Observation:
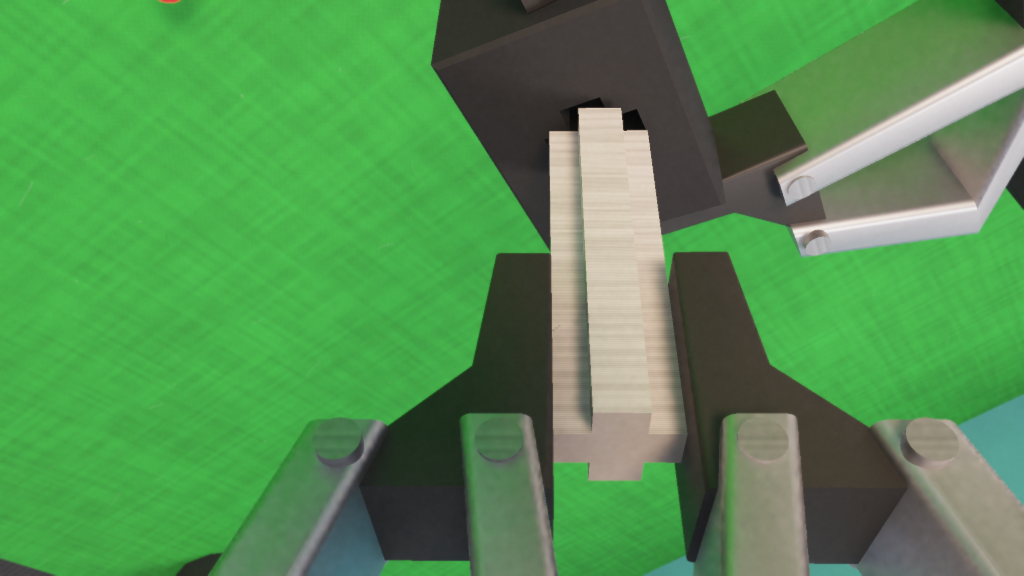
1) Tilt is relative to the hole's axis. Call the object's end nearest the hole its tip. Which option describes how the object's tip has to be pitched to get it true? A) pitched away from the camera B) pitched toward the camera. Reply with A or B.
B
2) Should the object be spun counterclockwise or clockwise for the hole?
Counterclockwise
